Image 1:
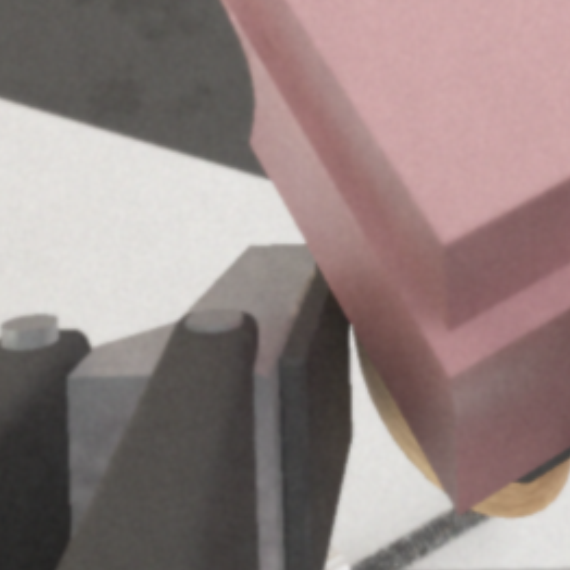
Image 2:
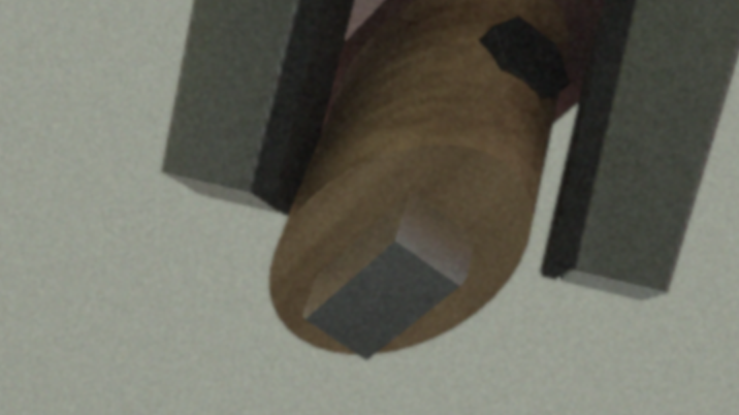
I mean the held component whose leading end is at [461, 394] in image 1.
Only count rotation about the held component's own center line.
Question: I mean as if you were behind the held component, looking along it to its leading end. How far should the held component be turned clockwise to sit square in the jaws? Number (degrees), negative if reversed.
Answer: 29

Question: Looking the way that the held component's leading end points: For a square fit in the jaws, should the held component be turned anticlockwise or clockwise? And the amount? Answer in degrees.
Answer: clockwise, 29°

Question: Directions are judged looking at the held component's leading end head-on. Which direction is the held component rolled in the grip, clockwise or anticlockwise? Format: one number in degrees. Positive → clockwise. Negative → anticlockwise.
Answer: 29

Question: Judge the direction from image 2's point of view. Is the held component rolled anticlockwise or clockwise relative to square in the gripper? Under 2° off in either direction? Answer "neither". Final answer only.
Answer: clockwise
